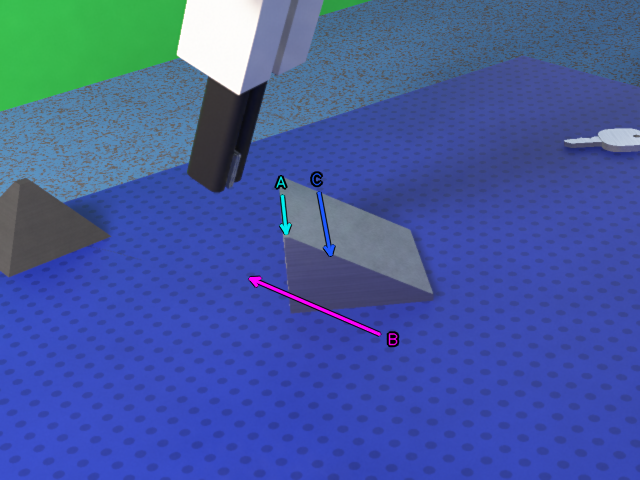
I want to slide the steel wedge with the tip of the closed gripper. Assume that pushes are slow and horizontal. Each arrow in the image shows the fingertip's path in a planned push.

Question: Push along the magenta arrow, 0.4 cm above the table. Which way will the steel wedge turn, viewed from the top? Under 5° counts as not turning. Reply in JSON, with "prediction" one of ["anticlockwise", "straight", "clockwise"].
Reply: {"prediction": "clockwise"}
